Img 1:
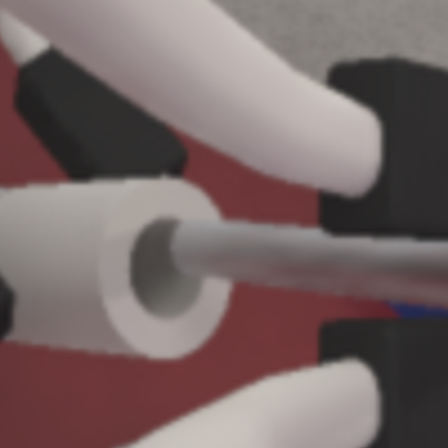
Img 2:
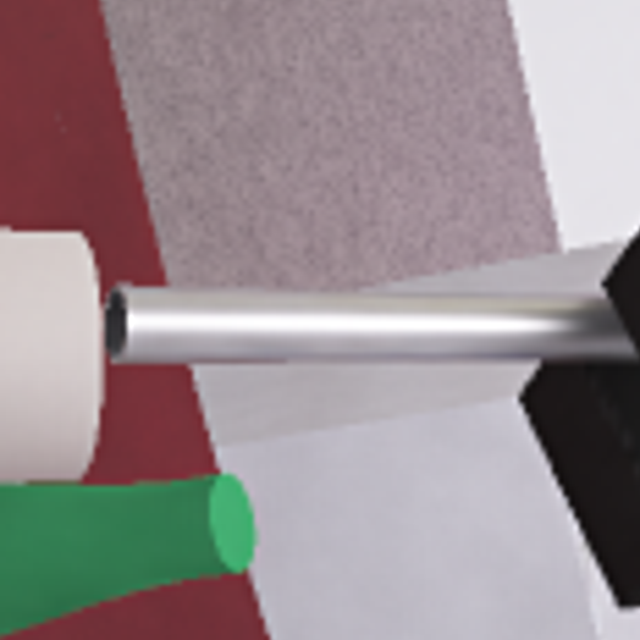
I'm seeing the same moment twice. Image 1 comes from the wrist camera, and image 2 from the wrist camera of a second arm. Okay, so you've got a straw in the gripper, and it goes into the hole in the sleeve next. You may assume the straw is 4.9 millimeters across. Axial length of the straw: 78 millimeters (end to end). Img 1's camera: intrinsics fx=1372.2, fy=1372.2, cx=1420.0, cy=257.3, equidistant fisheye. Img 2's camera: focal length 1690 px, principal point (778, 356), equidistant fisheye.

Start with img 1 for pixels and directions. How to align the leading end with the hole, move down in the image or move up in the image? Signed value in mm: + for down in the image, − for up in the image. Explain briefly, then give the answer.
Leading end at (191, 246), hole at (167, 268)
Gap along the axis ≈ 2.6 mm
Pushed straight in, it lands at (177, 246)
Its miss has a component of 22.0 px up in the image
Scale that way ≈ 11.61 px/mm
Offset = 22.0 / 11.61 = 1.9 mm
Final answer: 1.9
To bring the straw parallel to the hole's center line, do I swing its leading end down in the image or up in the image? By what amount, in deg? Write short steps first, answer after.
Leading end at (191, 246)
30 mm back along its center line: (405, 269)
If it were straight, that would be at (395, 247)
The difference has a component of 22.4 px down in the image
At about 13.61 px/mm, that's 22.4 / 13.61 = 1.6 mm
Its rear end leans asin(1.6 / 30) = 3° that way, so its leading end points up in the image
Final answer: 3 degrees down
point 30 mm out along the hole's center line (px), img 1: (363, 272)
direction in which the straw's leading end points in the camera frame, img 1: [-1.00, -0.06, 0.06]
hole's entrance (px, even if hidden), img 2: (72, 356)
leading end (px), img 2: (115, 324)
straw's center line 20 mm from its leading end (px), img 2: (390, 326)
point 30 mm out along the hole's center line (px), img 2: (487, 356)
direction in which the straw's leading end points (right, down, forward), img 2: [-0.75, 0.00, -0.66]
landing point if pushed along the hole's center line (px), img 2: (75, 323)
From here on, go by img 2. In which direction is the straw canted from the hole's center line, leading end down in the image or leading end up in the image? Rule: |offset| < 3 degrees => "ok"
ok
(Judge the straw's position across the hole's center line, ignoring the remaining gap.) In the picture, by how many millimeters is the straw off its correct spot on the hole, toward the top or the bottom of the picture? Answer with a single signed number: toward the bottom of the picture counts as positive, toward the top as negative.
-2.0 mm
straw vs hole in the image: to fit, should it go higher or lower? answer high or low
low
